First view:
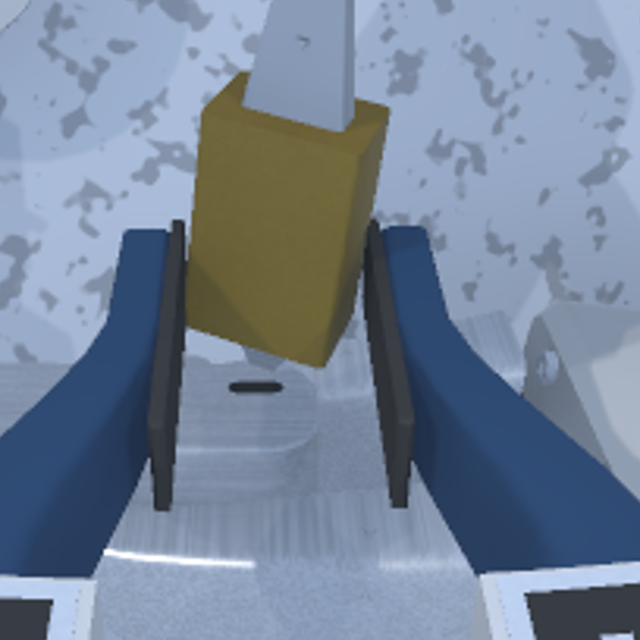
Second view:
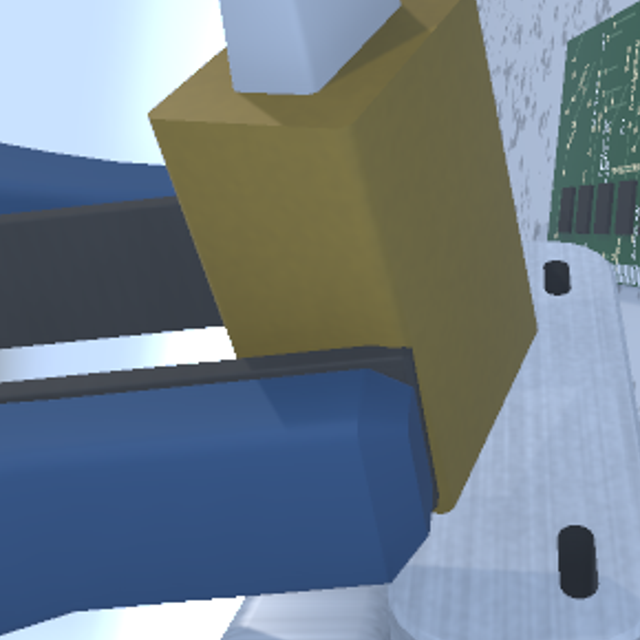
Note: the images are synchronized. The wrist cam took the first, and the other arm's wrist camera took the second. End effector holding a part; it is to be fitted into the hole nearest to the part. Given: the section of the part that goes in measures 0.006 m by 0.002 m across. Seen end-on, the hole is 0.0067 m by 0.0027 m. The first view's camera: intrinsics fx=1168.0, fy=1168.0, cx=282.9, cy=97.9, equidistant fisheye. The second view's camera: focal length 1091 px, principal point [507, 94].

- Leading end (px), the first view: [262, 365]
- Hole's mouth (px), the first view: [255, 387]
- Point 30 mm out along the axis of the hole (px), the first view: [253, 156]
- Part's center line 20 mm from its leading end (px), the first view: [284, 212]
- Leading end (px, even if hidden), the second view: [435, 470]
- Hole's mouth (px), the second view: [577, 560]
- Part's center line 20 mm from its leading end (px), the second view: [370, 226]
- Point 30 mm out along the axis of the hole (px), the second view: [580, 174]
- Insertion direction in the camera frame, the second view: [0.02, 0.93, 0.38]
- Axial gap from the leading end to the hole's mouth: 8.8 mm
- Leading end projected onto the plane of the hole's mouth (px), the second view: [441, 571]
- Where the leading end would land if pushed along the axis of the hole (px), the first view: [263, 430]

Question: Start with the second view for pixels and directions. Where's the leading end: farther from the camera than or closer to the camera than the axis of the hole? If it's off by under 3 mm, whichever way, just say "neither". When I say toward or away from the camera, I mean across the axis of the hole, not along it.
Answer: neither

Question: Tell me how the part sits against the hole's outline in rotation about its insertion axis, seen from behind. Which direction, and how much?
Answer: Clockwise, 20 degrees

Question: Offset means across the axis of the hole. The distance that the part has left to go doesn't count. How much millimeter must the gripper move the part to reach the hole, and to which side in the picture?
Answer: 9.5 mm to the right

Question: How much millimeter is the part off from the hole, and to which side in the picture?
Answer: 9.5 mm to the left

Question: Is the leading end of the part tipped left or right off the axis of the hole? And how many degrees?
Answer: 8° right

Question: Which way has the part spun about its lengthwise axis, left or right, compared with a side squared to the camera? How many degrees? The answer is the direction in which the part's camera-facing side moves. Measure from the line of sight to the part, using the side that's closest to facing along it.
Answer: 35° left

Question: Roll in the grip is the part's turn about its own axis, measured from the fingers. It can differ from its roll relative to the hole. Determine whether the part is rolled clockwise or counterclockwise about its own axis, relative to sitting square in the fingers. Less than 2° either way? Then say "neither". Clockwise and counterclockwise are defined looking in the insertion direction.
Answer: Clockwise

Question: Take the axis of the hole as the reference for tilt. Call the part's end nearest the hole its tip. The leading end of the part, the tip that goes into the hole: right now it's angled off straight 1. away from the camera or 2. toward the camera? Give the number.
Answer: 1

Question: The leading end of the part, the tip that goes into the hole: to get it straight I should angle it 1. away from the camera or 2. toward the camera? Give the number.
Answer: 2

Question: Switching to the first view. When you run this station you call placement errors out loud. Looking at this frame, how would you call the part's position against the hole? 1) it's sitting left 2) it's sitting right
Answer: 2

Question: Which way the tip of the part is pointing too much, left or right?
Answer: It points too much to the left.

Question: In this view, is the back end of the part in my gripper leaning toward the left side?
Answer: No
